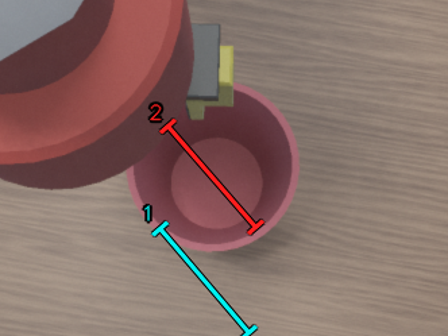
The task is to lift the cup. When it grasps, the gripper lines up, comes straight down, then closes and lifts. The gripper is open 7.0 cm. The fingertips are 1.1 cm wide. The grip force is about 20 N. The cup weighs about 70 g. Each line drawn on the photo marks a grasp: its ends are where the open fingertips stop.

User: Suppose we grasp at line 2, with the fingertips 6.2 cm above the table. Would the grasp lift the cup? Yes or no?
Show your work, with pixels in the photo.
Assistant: Open fingertips: [167, 126] and [255, 227]
Way in: a finger hits the cup at [250, 233].
Answer: No
